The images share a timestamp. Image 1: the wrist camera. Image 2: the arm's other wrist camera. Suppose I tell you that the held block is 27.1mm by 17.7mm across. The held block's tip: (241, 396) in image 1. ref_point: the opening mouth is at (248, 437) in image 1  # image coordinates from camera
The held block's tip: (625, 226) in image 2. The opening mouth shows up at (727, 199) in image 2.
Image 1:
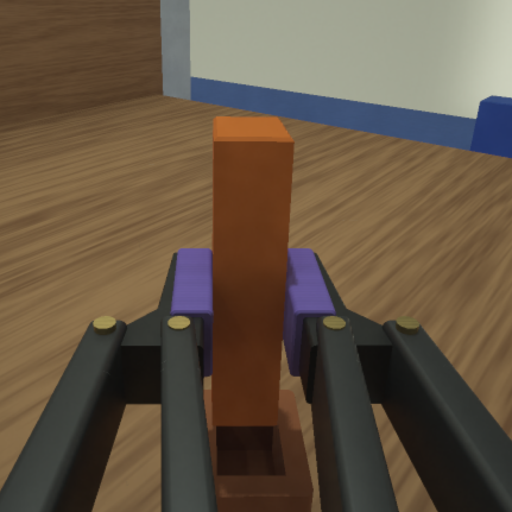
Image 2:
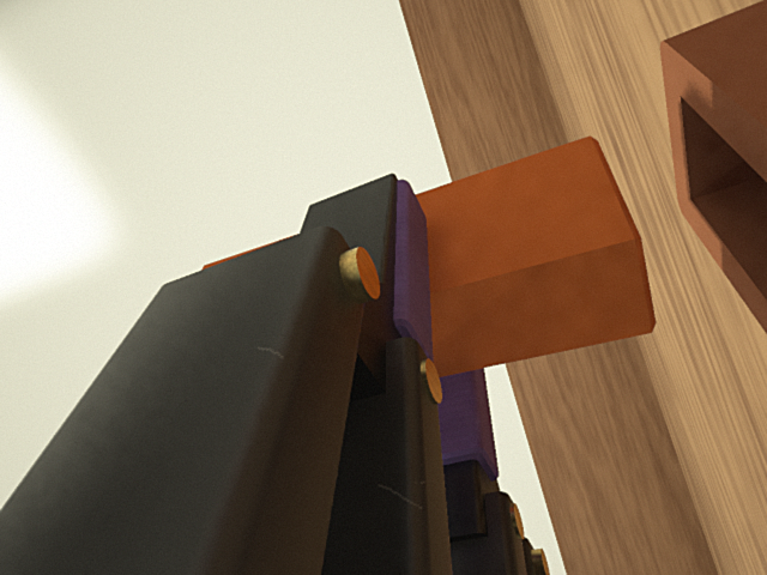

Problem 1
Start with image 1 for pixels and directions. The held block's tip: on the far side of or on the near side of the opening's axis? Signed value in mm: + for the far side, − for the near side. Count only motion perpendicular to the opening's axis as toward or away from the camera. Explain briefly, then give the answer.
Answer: Image 1: tip at (241, 396), opening at (248, 437)
Image 2: tip at (625, 226), opening at (727, 199)
Let g be the gap along the axis, d the offset away from image 1's camera, and s the offset to the right in image 1
s ≈ -2.3 mm
In image 1 it looks 11.2 mm out along the axis: 0.71 g + 0.7 d + 0.01 s = 11.2
In image 2 it looks 13.1 mm out along the axis: 0.96 g + 0.2 d - 0.2 s = 13.1
Solving: g = 12.5 mm, d = 3.4 mm
=> 3.4

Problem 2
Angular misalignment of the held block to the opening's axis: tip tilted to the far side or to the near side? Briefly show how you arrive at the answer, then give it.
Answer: If it were straight, the held block would be seen about 49° from end-on
It's seen about 52° from end-on
Its back end leans 52 - 49 = 3° to the far side, so its tip points to the near side
=> near side

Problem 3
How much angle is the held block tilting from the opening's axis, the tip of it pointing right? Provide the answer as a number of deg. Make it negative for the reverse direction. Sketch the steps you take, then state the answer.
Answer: Tip at (241, 396)
50 mm back along its center line: (246, 237)
If it were straight, that would be at (247, 242)
The difference has a component of 0.7 px left
At about 3.89 px/mm, that's 0.7 / 3.89 = 0.2 mm
Its back end leans asin(0.2 / 50) = 0° that way
=> 0

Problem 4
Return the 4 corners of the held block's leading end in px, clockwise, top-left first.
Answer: (214, 370), (265, 370), (273, 425), (215, 425)

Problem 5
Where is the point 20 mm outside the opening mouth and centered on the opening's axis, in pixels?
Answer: (250, 383)

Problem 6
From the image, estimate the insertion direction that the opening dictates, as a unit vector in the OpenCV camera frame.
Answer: [-0.01, 0.91, 0.42]

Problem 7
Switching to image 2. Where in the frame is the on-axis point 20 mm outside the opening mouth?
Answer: (577, 246)

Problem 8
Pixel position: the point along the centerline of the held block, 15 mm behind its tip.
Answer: (525, 254)

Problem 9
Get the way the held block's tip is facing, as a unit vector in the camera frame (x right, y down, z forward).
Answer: [0.91, -0.25, -0.33]

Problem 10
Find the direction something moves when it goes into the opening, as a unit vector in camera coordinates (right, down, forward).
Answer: [0.91, -0.29, -0.29]

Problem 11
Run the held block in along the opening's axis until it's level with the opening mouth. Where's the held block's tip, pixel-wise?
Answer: (716, 198)

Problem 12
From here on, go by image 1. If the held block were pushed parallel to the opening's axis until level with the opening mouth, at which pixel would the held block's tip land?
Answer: (240, 428)

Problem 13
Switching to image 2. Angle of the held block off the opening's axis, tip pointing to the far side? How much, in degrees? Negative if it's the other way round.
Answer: -3
